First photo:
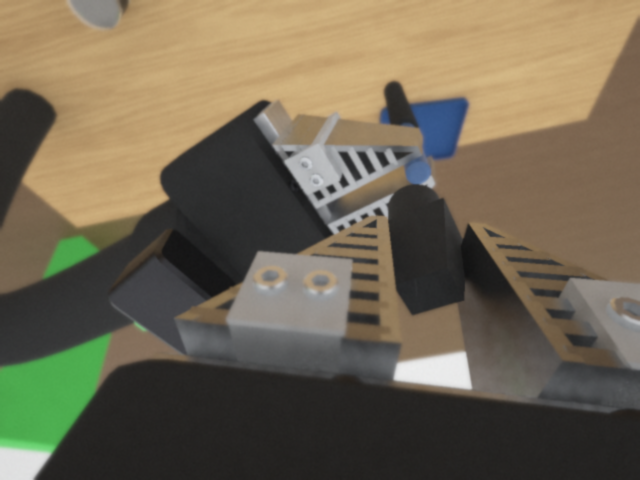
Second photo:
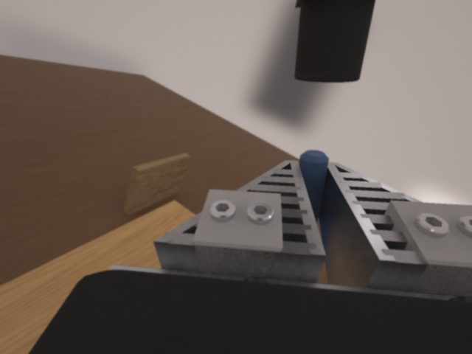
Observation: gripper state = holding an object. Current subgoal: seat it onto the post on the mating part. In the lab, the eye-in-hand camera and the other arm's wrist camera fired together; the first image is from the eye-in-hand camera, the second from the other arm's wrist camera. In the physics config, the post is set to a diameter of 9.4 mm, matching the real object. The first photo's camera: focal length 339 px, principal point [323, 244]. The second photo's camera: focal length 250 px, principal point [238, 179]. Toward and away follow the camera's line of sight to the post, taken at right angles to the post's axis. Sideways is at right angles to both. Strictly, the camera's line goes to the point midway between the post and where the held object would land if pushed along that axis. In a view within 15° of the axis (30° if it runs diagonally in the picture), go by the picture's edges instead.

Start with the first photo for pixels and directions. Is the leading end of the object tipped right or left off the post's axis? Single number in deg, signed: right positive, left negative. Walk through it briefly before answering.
Leading end at [413, 207]
30 mm back along its center line: [423, 264]
If it were straight, that would be at [427, 264]
The difference has a component of 3.4 px left
At about 4.02 px/mm, that's 3.4 / 4.02 = 0.8 mm
Its rear end leans asin(0.8 / 30) = 2° that way, so its leading end points right
Final answer: 2
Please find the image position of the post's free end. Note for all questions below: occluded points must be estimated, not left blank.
[418, 174]
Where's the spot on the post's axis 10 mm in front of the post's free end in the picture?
[422, 186]
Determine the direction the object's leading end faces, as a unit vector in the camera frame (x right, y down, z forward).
[0.13, -0.58, 0.80]
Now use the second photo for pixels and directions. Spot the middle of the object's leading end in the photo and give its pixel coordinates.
[325, 79]
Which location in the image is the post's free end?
[315, 153]
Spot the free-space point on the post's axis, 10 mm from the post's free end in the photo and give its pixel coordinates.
[319, 122]
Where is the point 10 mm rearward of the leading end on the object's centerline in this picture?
[331, 36]
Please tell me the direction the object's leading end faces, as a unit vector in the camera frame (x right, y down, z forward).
[0.01, 0.89, 0.47]
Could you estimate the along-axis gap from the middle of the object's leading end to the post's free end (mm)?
23.0
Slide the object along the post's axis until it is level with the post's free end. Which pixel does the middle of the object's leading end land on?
[313, 157]
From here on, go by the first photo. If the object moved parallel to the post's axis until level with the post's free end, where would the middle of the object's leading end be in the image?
[406, 177]
